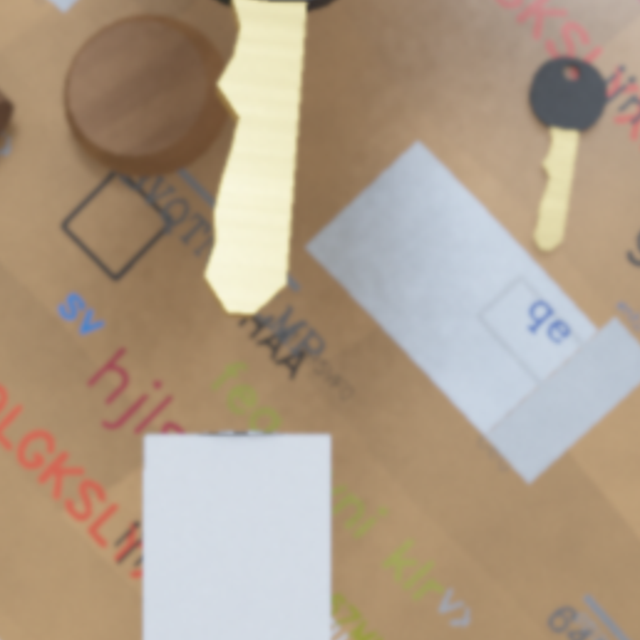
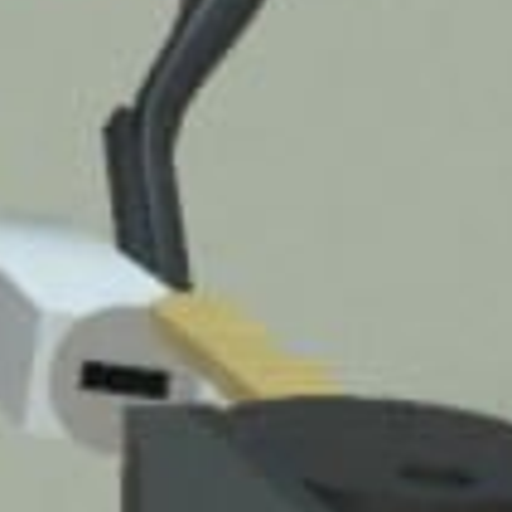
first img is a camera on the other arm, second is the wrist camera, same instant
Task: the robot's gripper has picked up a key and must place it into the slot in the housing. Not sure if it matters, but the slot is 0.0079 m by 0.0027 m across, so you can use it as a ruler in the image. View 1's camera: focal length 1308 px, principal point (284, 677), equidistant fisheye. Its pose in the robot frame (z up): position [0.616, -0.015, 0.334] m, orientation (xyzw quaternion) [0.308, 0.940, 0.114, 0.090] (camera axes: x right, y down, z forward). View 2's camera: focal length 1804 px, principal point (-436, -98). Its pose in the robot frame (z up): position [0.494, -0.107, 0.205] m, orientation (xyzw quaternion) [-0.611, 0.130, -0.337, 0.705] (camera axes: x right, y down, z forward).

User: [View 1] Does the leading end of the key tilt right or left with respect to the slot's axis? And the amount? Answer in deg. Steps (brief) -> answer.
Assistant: Leading end at (239, 314)
30 mm back along its center line: (264, 13)
If it were straight, that would be at (241, 16)
The difference has a component of 22.0 px right
At about 10.69 px/mm, that's 22.0 / 10.69 = 2.1 mm
Its tail end leans asin(2.1 / 30) = 4° that way, so its leading end points left
Answer: left, 4°

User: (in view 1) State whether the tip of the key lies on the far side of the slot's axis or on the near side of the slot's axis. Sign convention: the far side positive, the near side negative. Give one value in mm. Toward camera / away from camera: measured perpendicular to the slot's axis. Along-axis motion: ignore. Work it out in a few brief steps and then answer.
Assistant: View 1: leading end at (239, 314), slot at (241, 444)
View 2: leading end at (183, 306), slot at (124, 380)
Let g be the gap along the axis, d the offset away from view 1's camera, and s the offset to the right in view 1
s ≈ -0.2 mm
In view 1 it looks 11.6 mm out along the axis: 0.99 g - 0.16 d = 11.6
In view 2 it looks -7.6 mm across the axis (down is positive): 0.8 d + 0.59 s = -7.6
Solving: g = 10.2 mm, d = -9.4 mm
Answer: -9.4

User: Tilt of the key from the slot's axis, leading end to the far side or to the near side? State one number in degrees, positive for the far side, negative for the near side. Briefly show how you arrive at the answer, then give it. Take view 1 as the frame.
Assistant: Leading end at (239, 314)
30 mm back along its center line: (264, 13)
If it were straight, that would be at (241, 16)
The difference has a component of 3.6 px to the near side
At about 4.85 px/mm, that's 3.6 / 4.85 = 0.7 mm
Its tail end leans asin(0.7 / 30) = 1° that way, so its leading end points to the far side
Answer: 1
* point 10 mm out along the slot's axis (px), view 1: (241, 341)
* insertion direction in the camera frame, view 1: [0.00, 1.00, 0.01]
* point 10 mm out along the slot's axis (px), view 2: (165, 418)
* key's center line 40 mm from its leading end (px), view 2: (388, 467)
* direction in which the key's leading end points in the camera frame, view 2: [0.04, -0.01, 1.00]
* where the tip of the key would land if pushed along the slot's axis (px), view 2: (140, 274)
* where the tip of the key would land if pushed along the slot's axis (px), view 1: (238, 427)

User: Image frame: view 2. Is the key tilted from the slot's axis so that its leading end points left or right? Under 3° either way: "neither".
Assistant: right
